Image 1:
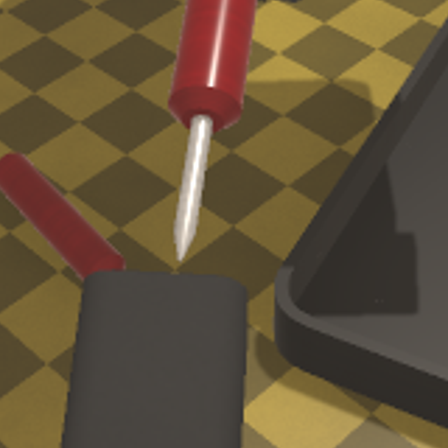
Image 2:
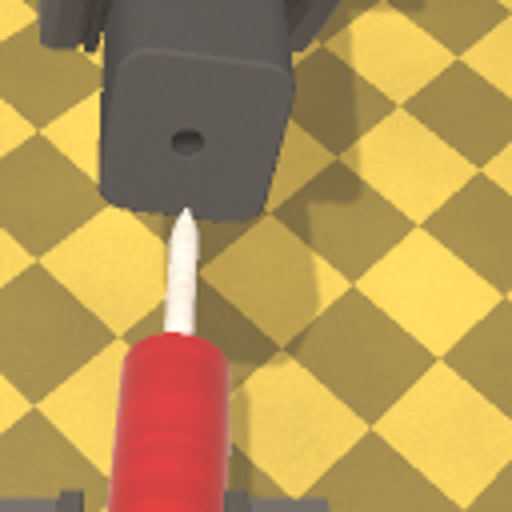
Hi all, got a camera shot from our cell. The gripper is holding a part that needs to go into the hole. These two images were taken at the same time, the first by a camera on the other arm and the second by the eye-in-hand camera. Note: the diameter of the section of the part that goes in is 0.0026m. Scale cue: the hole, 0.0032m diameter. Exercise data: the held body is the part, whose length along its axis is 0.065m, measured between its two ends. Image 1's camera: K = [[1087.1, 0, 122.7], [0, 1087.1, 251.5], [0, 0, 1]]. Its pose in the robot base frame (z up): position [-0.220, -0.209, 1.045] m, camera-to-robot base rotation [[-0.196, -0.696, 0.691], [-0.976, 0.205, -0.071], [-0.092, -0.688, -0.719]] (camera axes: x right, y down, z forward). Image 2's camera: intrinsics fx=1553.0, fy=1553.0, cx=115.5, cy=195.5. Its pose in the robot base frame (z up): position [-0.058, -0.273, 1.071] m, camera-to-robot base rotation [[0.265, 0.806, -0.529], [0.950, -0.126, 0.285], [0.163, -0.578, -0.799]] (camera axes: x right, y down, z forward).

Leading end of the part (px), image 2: (186, 209)
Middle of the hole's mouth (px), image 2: (187, 144)
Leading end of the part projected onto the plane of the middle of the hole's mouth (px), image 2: (185, 159)
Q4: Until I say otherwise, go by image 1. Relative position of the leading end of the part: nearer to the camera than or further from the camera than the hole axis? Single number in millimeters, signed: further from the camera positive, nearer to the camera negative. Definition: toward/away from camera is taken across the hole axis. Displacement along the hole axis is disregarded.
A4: 1.9
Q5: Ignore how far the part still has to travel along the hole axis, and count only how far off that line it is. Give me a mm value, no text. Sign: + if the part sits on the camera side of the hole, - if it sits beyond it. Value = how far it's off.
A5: -1.9
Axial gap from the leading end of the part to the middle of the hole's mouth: 7.9 mm
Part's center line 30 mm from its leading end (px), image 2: (171, 441)
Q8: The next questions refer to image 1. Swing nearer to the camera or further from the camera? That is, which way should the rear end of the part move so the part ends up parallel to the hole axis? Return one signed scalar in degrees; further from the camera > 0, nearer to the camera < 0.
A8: 0
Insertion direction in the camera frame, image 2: [0.02, -0.63, 0.78]
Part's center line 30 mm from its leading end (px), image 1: (212, 59)
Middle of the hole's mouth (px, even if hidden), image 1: (174, 314)
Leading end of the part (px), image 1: (179, 260)
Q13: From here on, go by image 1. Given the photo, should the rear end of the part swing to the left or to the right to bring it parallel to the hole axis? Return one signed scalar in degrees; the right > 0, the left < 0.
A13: -3
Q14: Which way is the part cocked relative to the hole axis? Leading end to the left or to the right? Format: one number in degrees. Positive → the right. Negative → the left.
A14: -3
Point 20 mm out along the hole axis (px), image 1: (188, 164)
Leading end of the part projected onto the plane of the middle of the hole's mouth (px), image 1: (174, 321)
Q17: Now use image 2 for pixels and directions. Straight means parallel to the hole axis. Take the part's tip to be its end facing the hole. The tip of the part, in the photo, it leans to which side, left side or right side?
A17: right
